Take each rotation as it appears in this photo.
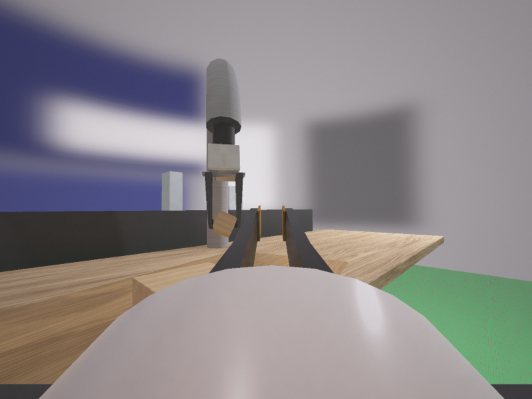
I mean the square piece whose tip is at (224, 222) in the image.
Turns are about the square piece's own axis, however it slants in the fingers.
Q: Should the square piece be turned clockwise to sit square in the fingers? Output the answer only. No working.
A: No
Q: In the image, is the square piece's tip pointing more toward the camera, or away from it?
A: Toward
